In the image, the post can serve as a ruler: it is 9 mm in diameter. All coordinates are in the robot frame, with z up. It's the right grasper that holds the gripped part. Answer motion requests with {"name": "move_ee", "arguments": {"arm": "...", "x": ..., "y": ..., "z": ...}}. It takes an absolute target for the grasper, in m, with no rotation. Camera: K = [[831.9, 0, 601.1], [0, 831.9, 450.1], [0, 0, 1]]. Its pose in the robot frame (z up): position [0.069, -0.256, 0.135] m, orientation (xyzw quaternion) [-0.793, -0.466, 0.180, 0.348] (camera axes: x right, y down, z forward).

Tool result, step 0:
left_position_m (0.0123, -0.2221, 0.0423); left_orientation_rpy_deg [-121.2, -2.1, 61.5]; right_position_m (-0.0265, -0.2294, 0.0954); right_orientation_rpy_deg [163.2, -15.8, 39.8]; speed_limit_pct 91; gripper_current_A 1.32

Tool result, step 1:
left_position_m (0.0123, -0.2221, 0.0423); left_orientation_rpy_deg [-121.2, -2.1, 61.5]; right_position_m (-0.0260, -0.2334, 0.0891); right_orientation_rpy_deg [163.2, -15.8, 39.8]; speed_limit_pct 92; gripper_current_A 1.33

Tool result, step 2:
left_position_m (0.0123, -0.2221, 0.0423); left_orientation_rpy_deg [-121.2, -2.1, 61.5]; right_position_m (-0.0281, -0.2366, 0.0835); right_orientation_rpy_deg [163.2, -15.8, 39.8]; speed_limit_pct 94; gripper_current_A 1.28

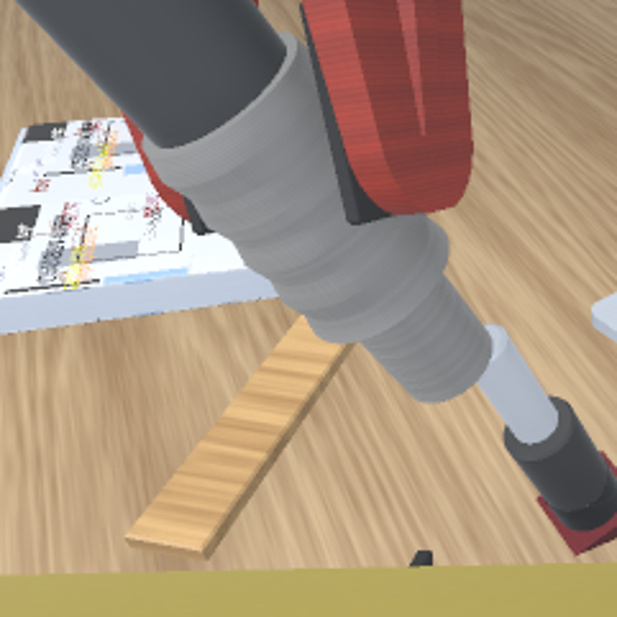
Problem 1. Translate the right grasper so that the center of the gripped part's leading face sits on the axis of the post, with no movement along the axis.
{"name": "move_ee", "arguments": {"arm": "right", "x": -0.0375, "y": -0.2312, "z": 0.0859}}
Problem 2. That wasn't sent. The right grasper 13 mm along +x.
{"name": "move_ee", "arguments": {"arm": "right", "x": -0.0151, "y": -0.2366, "z": 0.0835}}
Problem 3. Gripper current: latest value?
1.28 A
